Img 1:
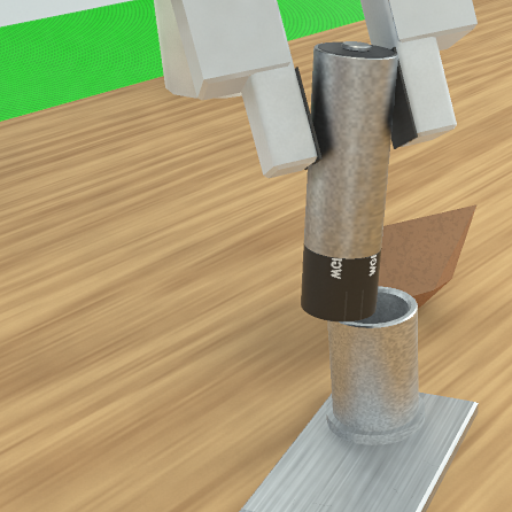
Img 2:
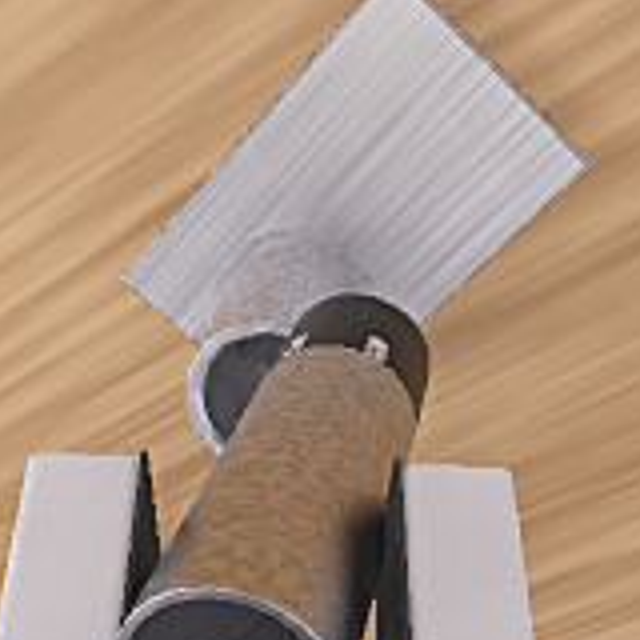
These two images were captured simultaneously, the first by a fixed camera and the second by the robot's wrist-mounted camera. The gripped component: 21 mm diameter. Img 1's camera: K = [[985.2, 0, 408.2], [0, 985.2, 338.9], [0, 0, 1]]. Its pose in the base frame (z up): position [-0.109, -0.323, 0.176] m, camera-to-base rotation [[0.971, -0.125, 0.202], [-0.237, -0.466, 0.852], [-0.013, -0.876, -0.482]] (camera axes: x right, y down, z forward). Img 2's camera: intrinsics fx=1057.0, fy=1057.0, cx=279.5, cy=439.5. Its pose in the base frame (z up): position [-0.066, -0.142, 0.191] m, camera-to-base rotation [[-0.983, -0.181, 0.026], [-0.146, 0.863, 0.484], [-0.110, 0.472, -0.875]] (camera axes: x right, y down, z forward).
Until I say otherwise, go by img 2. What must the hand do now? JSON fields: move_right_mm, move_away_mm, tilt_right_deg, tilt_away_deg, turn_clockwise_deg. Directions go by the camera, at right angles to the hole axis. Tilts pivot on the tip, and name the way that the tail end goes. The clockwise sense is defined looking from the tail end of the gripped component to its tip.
{"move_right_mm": -11.8, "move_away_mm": 12.7, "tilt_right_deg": 7, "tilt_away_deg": -2, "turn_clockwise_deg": 0}
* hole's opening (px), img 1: (372, 305)
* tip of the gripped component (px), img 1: (338, 307)
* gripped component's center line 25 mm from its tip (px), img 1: (344, 221)
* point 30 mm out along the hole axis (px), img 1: (368, 209)
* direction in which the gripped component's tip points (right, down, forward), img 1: [-0.09, 0.90, 0.43]
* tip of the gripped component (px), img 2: (357, 361)
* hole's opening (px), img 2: (269, 401)
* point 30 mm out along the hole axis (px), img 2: (242, 502)
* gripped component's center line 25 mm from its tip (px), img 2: (324, 444)
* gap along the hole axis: 7.2 mm
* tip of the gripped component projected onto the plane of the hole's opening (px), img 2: (360, 342)
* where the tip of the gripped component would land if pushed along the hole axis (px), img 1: (339, 329)
